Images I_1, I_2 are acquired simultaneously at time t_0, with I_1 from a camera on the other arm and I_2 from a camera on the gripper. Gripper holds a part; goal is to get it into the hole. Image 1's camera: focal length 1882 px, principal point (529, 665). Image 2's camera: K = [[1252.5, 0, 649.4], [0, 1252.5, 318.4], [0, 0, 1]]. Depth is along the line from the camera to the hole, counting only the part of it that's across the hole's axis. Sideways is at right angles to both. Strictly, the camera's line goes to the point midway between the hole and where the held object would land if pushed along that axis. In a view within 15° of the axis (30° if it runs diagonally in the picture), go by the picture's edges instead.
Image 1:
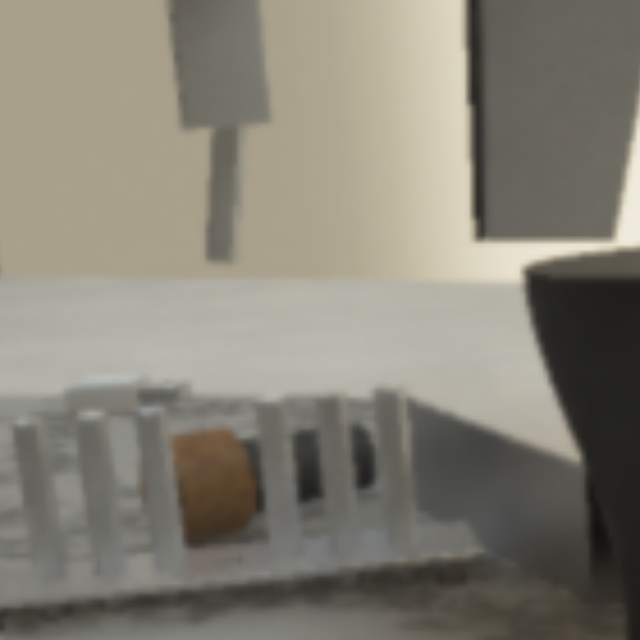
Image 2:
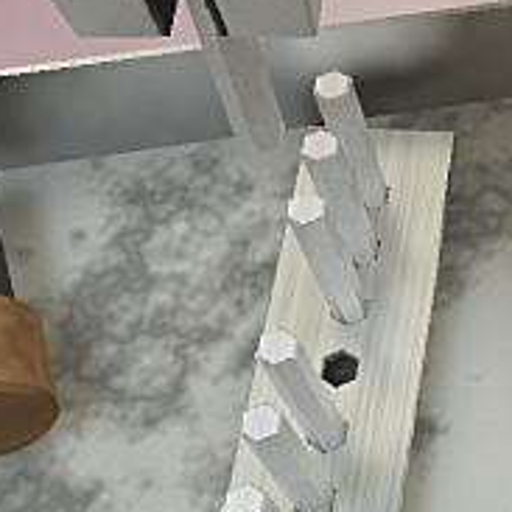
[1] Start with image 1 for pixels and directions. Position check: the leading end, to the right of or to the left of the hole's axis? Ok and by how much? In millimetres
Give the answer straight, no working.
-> Right, 4.4 mm
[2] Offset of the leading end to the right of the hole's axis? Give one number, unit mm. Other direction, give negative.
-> 4.4
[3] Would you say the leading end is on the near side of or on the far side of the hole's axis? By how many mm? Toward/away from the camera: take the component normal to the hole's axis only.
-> Near side, 1.8 mm
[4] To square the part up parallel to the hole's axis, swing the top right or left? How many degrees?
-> Left, 10°
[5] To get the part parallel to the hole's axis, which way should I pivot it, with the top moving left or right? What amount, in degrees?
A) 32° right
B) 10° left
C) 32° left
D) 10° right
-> B
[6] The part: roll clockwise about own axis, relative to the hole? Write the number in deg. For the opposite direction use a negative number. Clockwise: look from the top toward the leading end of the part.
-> -3
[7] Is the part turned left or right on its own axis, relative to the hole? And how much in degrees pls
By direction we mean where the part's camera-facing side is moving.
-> Right, 3°
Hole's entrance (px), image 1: (229, 560)
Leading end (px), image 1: (221, 262)
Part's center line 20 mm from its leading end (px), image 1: (228, 133)
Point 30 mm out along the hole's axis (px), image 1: (208, 382)
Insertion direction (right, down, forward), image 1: [0.07, 0.95, 0.29]
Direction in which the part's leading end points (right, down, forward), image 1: [-0.10, 0.96, 0.26]
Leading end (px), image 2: (262, 138)
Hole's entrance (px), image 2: (339, 368)
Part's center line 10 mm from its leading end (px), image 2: (238, 68)
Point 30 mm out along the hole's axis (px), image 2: (284, 261)
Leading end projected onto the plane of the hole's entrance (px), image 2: (356, 340)
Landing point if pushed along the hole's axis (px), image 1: (255, 560)
